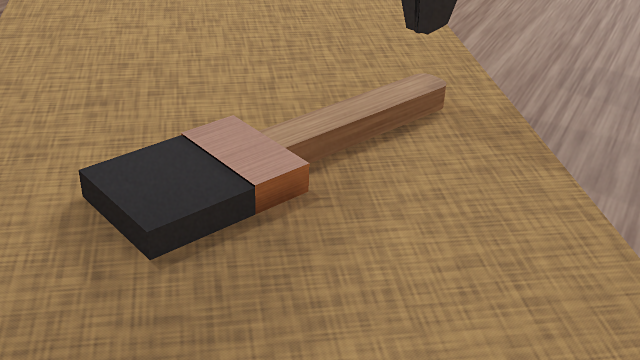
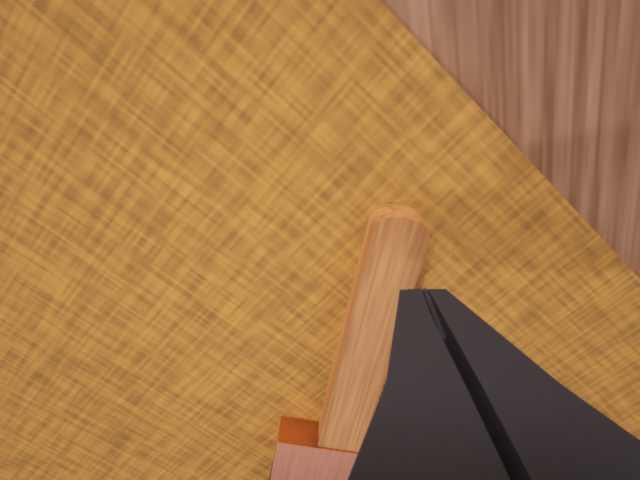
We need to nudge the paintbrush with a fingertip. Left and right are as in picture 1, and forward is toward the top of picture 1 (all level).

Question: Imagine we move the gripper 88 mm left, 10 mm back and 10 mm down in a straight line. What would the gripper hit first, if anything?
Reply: Nothing
